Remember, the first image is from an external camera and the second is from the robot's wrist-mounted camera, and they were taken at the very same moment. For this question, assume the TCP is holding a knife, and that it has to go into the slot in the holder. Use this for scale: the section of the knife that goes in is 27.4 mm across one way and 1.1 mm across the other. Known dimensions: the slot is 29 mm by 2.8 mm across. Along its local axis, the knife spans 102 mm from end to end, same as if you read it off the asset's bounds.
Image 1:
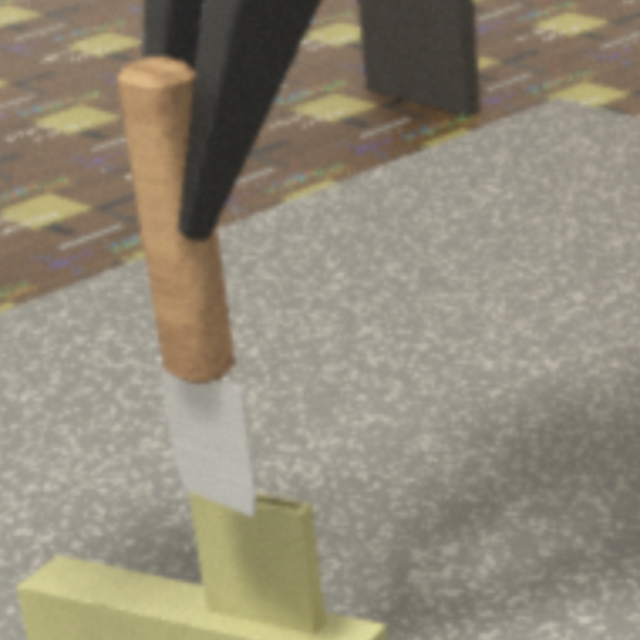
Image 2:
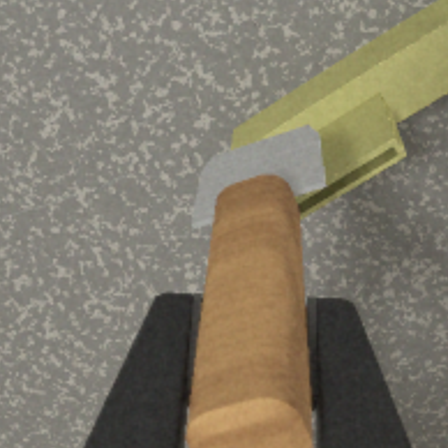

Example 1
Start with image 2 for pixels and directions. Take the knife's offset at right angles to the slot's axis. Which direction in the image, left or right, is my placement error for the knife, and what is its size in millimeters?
Left, 19.6 mm
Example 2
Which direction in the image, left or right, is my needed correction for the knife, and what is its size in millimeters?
Right, 19.6 mm
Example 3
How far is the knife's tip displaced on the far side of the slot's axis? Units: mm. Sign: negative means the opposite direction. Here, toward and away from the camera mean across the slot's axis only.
-17.2
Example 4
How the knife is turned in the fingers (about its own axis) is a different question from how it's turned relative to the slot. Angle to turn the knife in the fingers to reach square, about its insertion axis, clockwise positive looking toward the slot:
+22°
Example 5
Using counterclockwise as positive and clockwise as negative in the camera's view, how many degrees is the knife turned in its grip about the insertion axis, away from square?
+22°
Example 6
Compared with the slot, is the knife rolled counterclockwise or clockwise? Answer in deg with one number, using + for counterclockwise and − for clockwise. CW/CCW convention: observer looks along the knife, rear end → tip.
-15
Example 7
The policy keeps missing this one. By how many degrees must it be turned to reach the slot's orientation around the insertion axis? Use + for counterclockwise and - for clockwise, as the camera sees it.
15°
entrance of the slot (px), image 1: (250, 496)
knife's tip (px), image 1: (219, 502)
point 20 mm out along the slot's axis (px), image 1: (240, 423)
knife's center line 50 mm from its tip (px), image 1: (190, 301)
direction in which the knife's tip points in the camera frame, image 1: [0.01, 0.83, 0.56]
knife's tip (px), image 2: (260, 141)
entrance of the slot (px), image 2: (346, 180)
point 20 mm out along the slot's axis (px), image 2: (353, 217)
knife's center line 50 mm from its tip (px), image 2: (256, 249)
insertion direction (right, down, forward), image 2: [-0.01, -0.55, 0.83]
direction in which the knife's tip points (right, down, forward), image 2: [-0.01, -0.55, 0.83]
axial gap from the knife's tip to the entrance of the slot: 12.3 mm
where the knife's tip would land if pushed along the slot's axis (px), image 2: (261, 122)
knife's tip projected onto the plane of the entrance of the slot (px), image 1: (225, 548)
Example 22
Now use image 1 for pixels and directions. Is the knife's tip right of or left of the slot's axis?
left
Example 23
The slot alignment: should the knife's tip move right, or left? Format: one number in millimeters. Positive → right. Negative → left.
7.4
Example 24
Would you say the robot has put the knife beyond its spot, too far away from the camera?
No
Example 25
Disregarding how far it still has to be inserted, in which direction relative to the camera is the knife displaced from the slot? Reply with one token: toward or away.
toward
